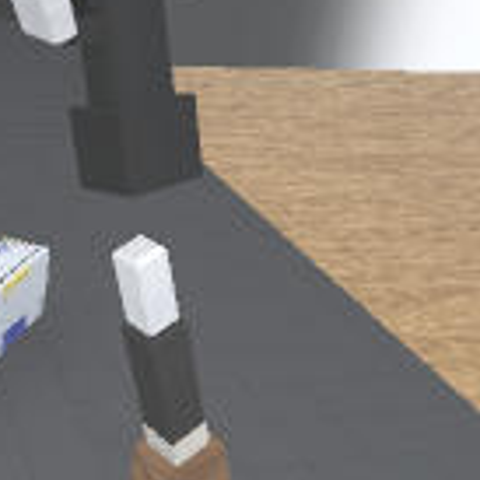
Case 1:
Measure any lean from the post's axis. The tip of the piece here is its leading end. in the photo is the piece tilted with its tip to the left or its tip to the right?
left
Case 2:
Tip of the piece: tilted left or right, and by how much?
Left by 4°
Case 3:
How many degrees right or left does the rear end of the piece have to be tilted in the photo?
4° left.
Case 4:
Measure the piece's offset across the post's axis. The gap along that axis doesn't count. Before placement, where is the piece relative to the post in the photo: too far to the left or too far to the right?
It's too far to the right.
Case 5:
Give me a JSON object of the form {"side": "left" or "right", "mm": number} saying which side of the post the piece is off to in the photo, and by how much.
{"side": "right", "mm": 3.4}
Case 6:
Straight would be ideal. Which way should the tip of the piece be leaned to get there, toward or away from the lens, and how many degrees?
Away from the lens, 20°
